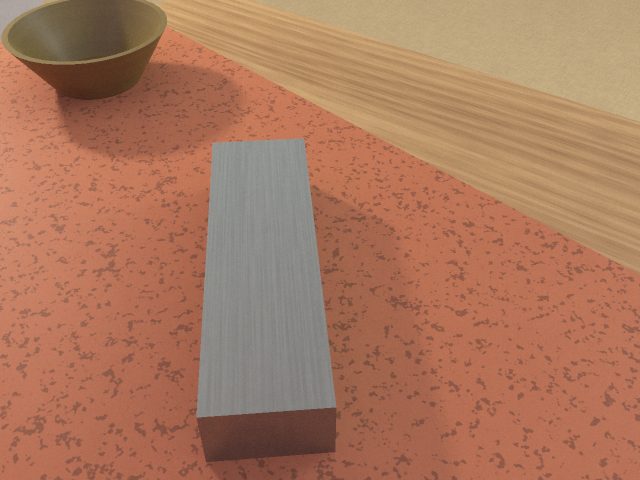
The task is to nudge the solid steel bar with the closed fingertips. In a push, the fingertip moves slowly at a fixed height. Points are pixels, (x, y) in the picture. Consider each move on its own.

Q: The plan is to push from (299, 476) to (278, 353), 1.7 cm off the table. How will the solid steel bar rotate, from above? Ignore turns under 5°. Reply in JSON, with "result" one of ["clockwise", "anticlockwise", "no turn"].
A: {"result": "no turn"}

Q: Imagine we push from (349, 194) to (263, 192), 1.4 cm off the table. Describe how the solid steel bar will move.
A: It slides, and turns counterclockwise by about 20° (seen from above).

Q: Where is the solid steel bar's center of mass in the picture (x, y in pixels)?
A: (263, 271)

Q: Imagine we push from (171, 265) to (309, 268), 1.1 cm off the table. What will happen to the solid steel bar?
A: It slides, and turns clockwise by about 30° (seen from above).

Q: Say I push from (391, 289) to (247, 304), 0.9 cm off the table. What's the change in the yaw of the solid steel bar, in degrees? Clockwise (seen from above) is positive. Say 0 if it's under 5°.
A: 30

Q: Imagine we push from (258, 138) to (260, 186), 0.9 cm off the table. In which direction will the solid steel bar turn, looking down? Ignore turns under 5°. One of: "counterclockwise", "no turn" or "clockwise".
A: no turn

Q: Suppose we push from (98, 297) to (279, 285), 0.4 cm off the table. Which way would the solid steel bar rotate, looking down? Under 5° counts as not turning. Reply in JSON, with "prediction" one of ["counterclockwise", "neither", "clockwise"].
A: {"prediction": "neither"}
